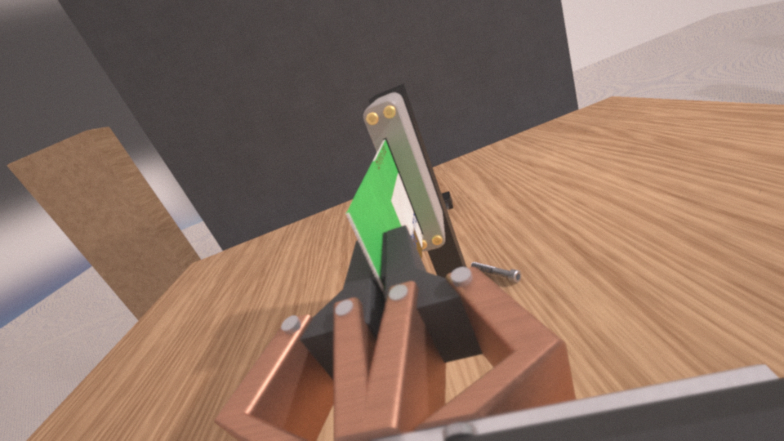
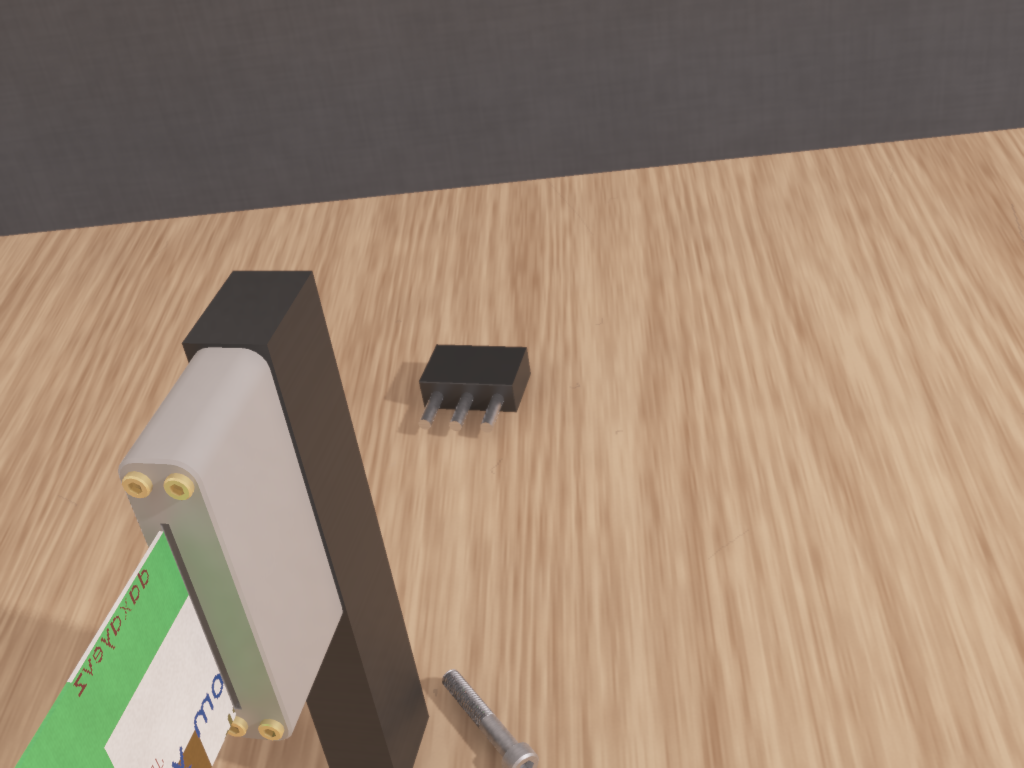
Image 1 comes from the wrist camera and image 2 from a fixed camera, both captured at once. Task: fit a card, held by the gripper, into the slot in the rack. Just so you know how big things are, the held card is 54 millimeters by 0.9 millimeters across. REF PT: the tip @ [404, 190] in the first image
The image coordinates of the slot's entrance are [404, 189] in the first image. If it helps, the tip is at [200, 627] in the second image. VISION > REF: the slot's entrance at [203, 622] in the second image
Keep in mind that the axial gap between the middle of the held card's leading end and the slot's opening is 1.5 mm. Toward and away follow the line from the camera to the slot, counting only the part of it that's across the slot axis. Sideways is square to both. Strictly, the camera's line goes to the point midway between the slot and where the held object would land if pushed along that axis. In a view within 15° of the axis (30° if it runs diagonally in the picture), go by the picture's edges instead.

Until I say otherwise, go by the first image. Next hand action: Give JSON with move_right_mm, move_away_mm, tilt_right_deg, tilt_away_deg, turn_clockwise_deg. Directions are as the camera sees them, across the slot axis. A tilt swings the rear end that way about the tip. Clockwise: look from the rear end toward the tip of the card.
{"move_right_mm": 0.0, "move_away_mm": 0.0, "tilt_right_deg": 0, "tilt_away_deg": 0, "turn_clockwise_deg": 0}
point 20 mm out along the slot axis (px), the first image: [401, 204]
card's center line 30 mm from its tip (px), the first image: [400, 214]
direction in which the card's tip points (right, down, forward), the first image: [0.09, -0.42, 0.90]
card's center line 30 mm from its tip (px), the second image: [136, 749]
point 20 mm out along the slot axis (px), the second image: [162, 700]
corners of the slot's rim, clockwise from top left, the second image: [160, 525], [169, 525], [241, 708], [233, 707]
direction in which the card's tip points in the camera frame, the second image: [0.21, -0.60, 0.77]
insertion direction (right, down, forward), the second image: [0.21, -0.60, 0.77]
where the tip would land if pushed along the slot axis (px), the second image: [203, 622]
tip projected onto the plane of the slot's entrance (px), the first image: [404, 189]
